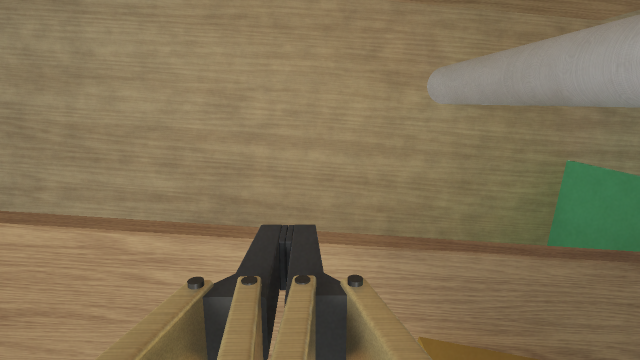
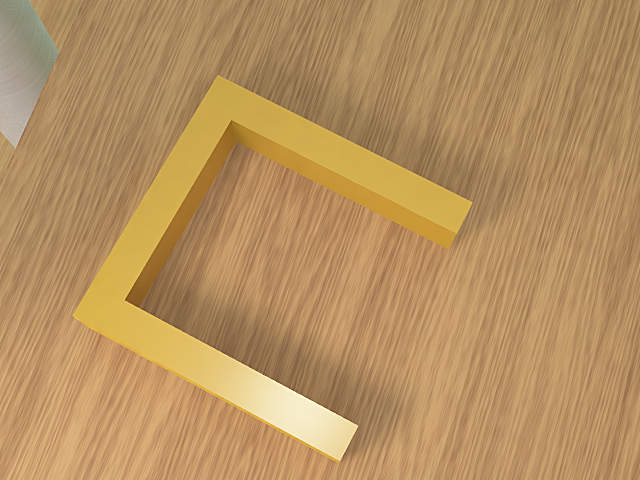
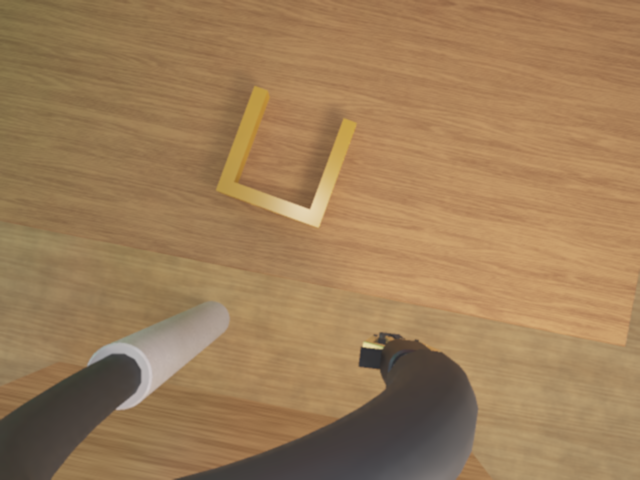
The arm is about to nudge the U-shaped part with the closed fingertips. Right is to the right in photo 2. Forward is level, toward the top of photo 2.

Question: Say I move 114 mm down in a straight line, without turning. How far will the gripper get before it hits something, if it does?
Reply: About 108 mm
